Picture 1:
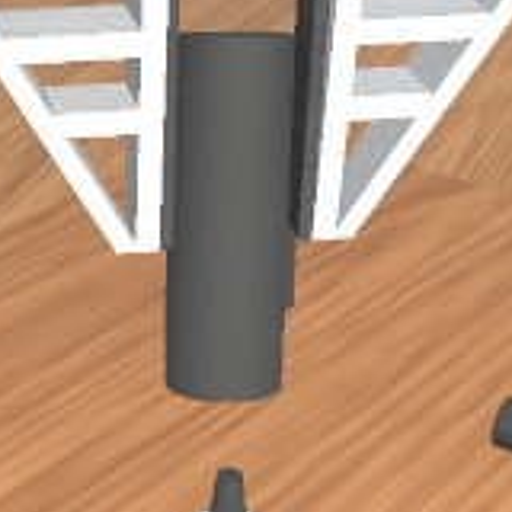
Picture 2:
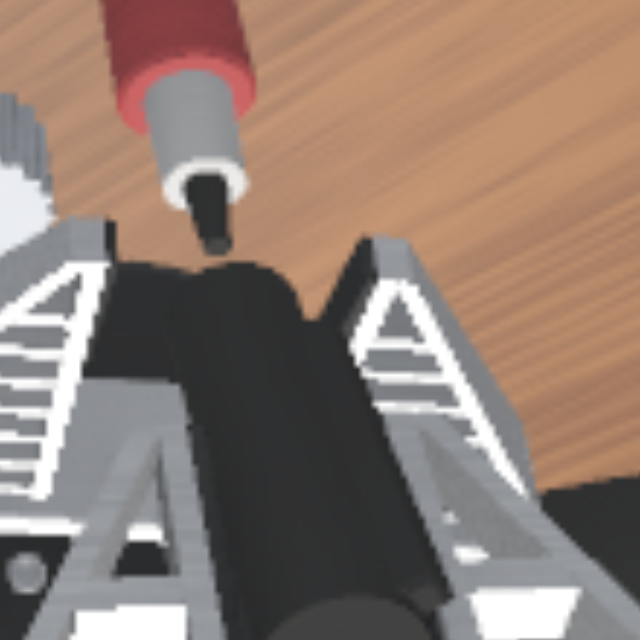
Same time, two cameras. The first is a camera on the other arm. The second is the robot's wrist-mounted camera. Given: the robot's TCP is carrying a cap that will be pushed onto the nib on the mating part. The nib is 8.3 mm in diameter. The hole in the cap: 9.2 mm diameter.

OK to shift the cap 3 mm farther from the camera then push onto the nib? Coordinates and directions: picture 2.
Not yet. Tilt the cap's tail end 4.9° left and 13.6° farther from the camera, pivoting on its leading end. Then make that move, and slide it straight on.
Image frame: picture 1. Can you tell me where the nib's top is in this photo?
(229, 474)
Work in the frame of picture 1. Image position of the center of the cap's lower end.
(222, 386)
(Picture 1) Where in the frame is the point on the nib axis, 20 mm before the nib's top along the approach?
(239, 288)
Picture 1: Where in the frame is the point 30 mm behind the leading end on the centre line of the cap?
(231, 63)
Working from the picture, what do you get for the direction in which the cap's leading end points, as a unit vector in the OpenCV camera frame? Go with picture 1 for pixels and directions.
[0.00, 0.96, 0.28]
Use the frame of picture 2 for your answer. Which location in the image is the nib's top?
(217, 248)
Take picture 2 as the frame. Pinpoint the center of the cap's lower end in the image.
(230, 313)
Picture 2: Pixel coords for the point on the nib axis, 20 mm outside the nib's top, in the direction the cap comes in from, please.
(260, 461)
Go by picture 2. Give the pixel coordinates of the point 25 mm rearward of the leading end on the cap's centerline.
(313, 563)
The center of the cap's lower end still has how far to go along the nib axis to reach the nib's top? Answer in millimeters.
8 mm
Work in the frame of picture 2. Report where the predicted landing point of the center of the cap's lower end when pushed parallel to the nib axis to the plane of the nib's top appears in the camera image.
(213, 229)
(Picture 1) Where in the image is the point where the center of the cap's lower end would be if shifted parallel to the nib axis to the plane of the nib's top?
(219, 460)
